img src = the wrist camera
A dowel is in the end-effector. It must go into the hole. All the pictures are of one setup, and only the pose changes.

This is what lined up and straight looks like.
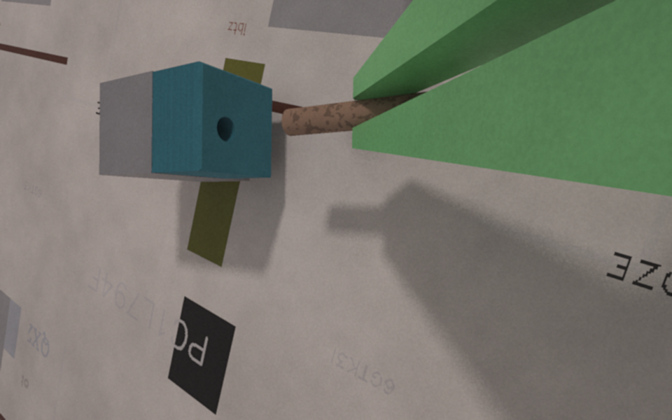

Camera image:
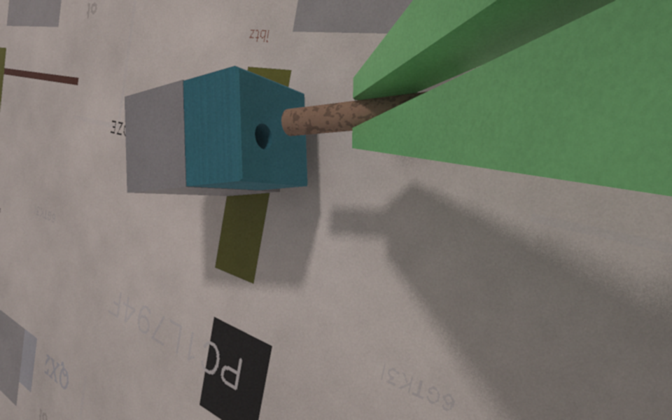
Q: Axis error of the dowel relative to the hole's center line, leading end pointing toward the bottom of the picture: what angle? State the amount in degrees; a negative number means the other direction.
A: -3
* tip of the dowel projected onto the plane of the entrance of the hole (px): [262, 127]
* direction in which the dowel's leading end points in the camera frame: [-0.86, -0.02, 0.51]
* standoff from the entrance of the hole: 0.0111 m
